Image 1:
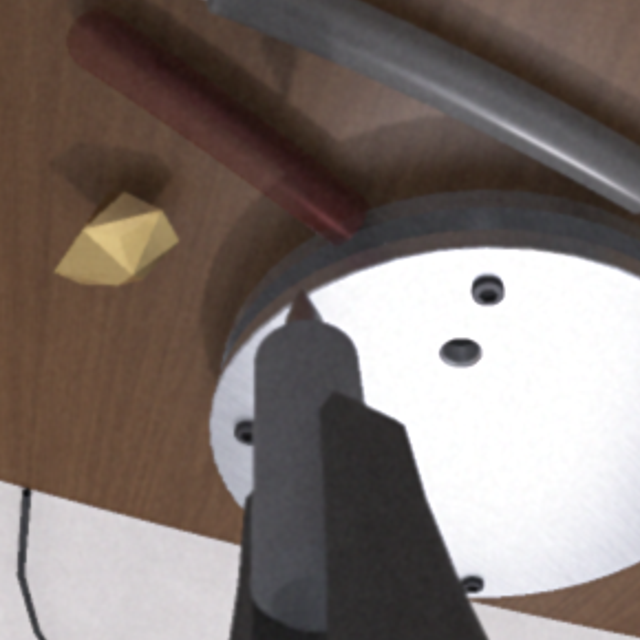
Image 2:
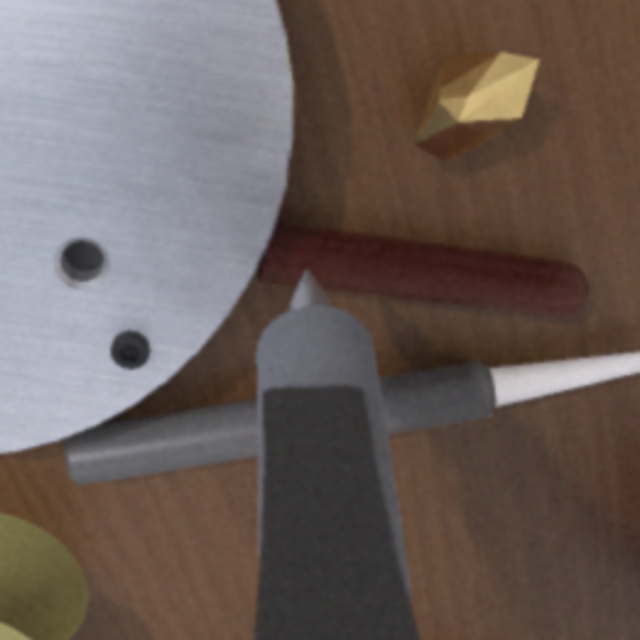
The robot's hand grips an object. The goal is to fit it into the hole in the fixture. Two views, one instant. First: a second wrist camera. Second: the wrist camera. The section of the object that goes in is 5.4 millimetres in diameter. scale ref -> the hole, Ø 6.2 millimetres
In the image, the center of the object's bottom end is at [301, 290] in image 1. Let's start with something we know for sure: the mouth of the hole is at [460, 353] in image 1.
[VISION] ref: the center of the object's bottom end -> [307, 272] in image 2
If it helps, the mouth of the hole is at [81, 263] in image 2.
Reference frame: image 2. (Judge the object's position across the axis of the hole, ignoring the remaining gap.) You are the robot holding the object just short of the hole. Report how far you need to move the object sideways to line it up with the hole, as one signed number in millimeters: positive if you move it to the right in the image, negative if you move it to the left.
-30.5 mm
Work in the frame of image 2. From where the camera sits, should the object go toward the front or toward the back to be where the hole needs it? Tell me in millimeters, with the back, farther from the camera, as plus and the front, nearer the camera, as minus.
+1.7 mm
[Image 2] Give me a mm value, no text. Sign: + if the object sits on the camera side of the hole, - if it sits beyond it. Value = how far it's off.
1.7
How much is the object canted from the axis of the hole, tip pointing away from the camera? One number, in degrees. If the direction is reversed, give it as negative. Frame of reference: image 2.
-11
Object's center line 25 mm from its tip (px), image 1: [309, 402]
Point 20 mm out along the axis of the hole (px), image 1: [462, 449]
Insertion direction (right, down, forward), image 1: [0.17, -0.76, 0.63]
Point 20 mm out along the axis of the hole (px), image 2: [63, 326]
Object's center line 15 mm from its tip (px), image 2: [314, 342]
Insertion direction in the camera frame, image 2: [0.00, -0.51, 0.86]
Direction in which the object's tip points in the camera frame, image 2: [0.04, -0.67, 0.74]
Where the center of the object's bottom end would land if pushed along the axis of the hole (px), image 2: [302, 255]
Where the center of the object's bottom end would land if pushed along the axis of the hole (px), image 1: [305, 263]
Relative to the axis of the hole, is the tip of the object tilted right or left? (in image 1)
Left
